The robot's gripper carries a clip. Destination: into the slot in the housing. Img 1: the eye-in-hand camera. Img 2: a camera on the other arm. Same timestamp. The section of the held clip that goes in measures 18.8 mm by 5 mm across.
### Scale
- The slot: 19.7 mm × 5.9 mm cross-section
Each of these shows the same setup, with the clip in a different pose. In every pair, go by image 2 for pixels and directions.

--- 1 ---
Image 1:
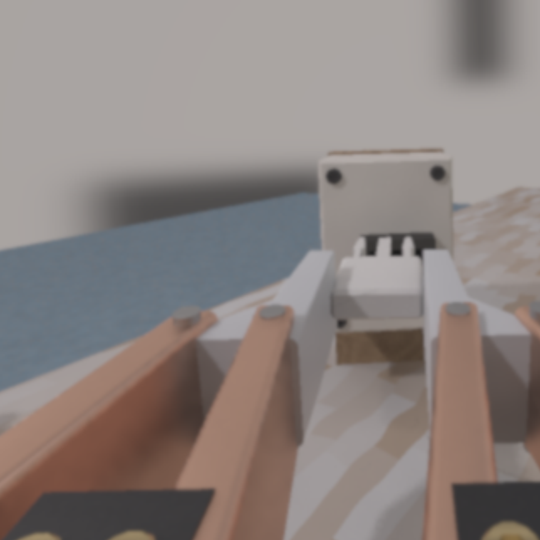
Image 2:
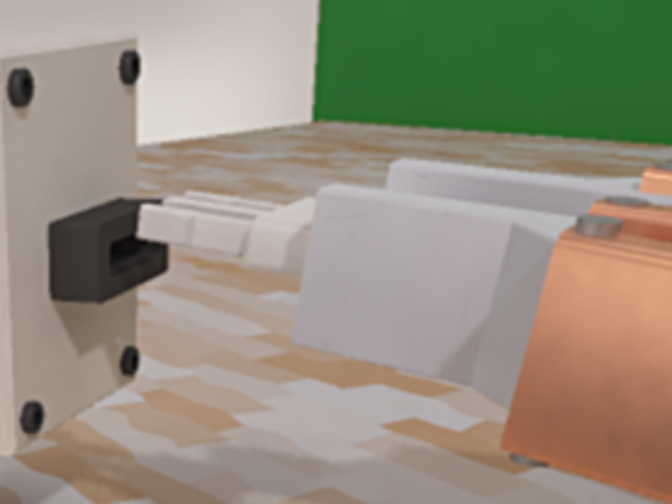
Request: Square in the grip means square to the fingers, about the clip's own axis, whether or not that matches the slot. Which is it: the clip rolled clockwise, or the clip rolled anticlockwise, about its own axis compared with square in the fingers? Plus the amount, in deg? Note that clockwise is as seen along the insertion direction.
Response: 0.0°
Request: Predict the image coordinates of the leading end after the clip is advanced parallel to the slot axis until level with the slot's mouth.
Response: (125,212)

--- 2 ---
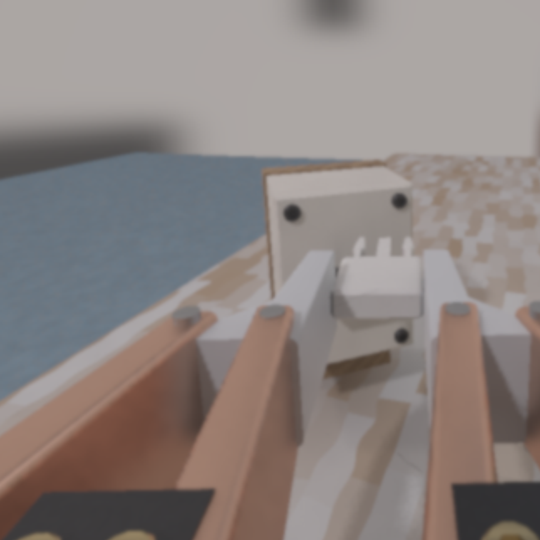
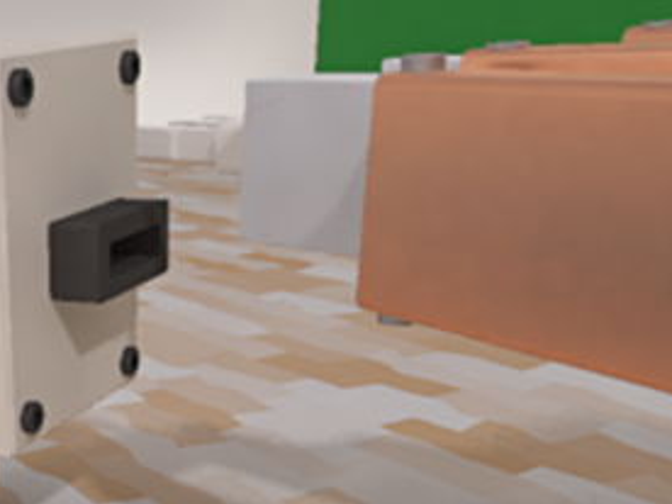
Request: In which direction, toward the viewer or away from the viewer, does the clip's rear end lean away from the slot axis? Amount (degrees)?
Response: Toward, 20.0°
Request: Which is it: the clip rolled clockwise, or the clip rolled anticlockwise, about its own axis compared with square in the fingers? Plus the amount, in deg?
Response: 0.0°
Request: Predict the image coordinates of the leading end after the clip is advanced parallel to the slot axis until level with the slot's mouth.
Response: (151,136)

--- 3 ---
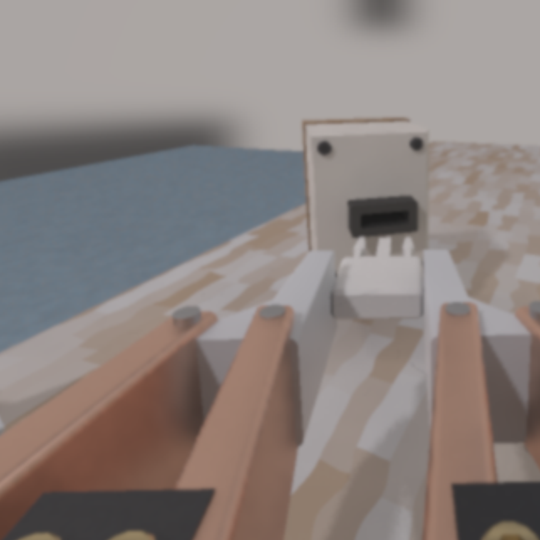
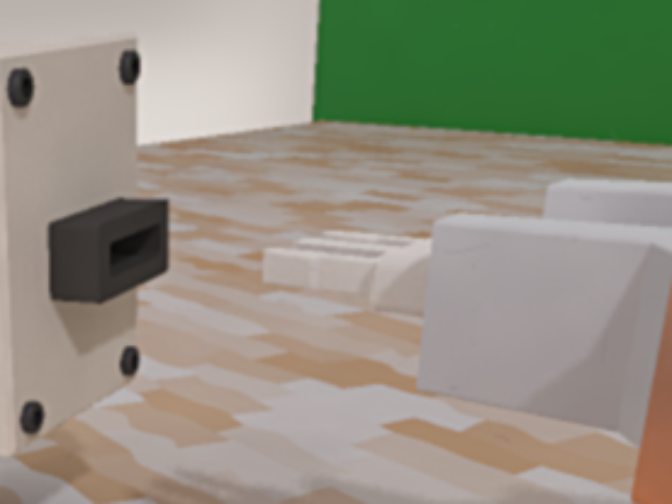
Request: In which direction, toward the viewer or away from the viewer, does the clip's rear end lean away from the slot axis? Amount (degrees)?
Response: Toward, 14.3°
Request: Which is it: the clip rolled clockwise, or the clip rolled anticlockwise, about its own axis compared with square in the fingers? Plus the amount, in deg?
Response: 0.0°
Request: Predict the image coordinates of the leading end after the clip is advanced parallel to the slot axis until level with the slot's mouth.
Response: (119,248)

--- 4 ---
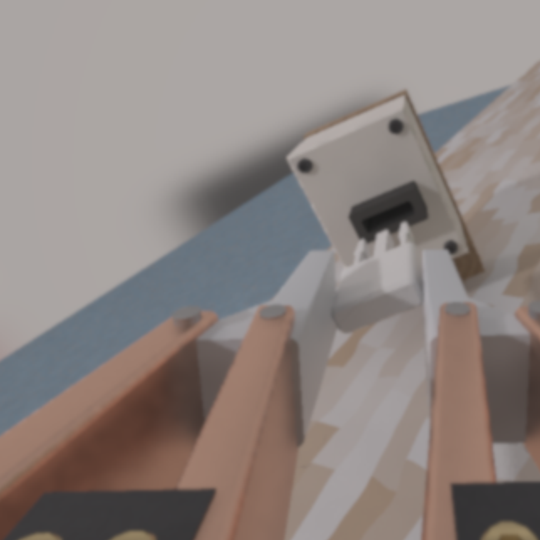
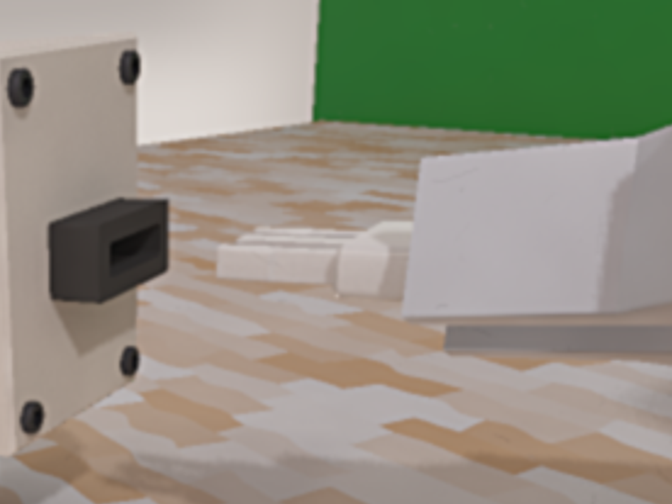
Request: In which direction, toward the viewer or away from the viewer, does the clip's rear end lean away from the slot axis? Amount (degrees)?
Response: 0.0°
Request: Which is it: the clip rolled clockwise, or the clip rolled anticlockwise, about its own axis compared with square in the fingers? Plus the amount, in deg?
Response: Anticlockwise, 23.3°
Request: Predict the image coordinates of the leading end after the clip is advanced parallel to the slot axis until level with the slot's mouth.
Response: (135,248)

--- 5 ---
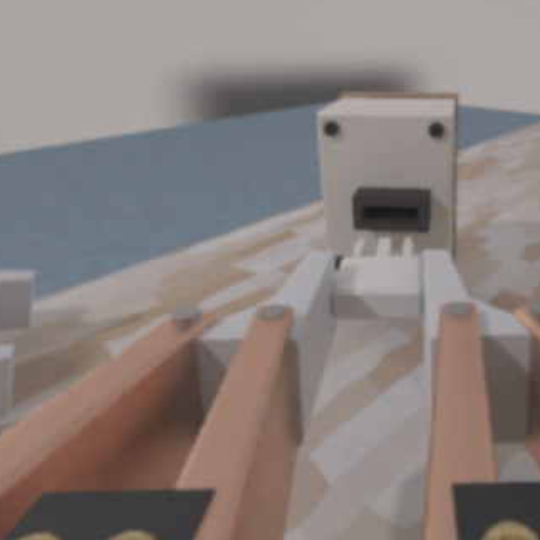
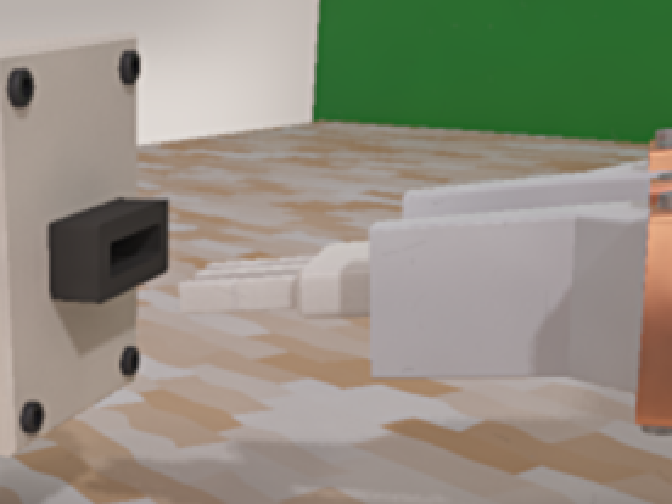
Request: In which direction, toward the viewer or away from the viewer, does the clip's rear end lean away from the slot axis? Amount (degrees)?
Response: Away, 5.7°
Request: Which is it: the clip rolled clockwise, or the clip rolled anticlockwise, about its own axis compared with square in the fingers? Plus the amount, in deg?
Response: 0.0°
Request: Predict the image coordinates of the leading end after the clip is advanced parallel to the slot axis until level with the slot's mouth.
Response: (135,284)

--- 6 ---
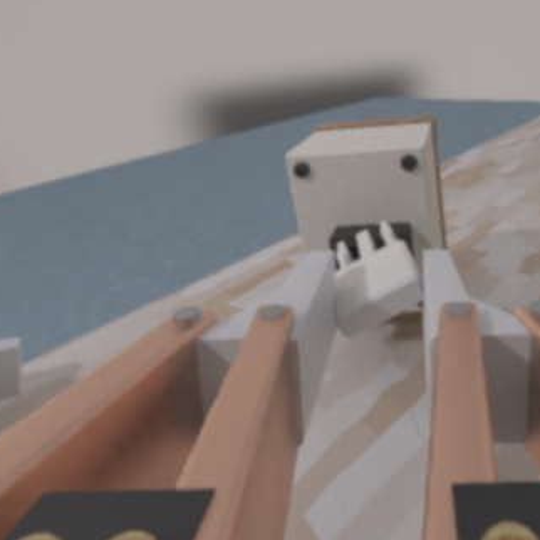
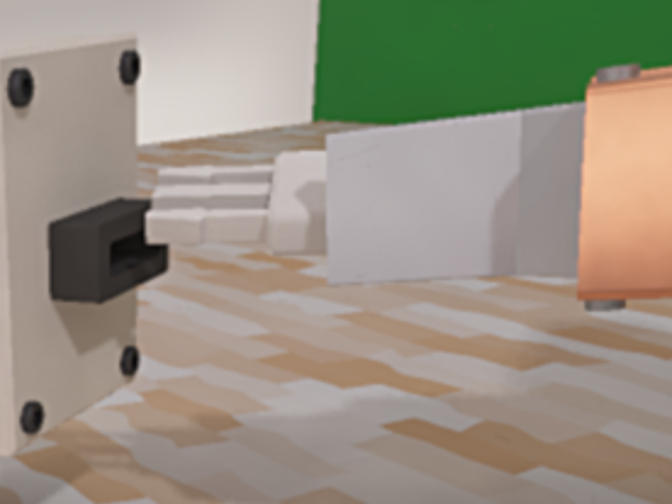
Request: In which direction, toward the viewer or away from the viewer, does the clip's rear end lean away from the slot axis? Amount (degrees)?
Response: Away, 17.5°
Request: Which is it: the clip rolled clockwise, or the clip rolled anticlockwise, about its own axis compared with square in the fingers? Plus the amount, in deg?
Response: Anticlockwise, 23.7°
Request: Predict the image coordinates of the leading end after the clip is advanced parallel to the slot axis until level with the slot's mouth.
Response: (135,205)
